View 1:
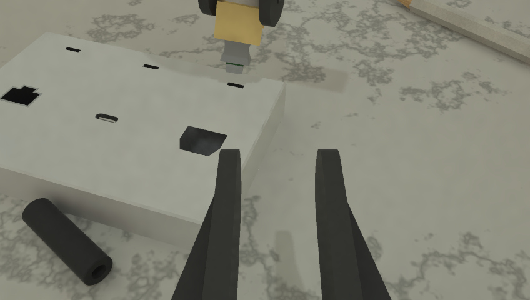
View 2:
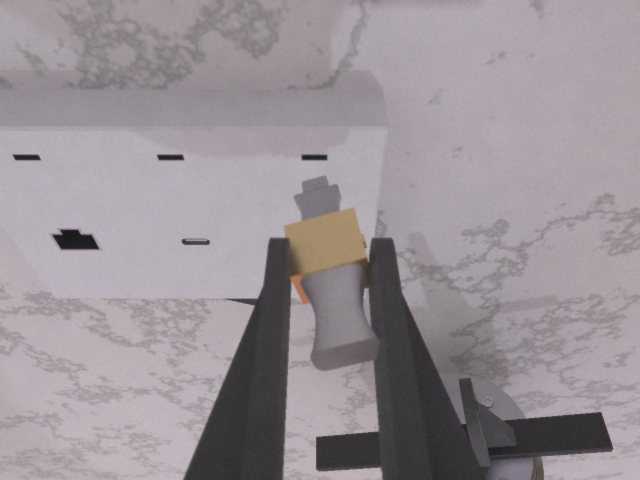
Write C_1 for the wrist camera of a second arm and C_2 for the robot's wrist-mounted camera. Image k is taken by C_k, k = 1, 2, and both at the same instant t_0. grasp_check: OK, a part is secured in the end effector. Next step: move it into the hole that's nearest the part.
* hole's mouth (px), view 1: [235, 85]
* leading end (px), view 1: [234, 72]
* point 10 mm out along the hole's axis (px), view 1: [234, 64]
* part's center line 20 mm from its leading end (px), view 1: [239, 27]
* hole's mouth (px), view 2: [314, 157]
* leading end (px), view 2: [314, 180]
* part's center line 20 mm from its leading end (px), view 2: [325, 240]
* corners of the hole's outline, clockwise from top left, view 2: [301, 154], [327, 154], [327, 160], [301, 160]
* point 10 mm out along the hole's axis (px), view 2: [314, 184]
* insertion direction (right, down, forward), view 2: [0.00, -0.76, 0.65]
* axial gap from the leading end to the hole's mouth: 7.2 mm
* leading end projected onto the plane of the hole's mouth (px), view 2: [314, 161]
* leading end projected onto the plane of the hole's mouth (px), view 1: [234, 87]
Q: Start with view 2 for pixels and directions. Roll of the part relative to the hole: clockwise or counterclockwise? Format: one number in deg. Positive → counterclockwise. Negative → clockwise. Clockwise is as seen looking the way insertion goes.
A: 13
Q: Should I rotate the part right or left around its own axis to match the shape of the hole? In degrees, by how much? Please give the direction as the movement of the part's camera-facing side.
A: 13° right
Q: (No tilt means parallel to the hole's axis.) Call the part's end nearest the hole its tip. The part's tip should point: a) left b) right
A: b
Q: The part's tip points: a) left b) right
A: a
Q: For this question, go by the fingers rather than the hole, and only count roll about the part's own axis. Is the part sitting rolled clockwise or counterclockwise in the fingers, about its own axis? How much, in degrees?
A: 13° counterclockwise
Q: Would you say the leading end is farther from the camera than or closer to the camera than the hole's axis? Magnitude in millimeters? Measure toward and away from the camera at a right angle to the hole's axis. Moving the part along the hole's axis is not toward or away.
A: 1.3 mm farther
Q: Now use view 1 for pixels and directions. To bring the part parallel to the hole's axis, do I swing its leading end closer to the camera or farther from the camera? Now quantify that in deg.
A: 3° closer
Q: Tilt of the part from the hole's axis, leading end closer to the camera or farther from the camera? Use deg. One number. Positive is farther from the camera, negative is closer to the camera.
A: 3
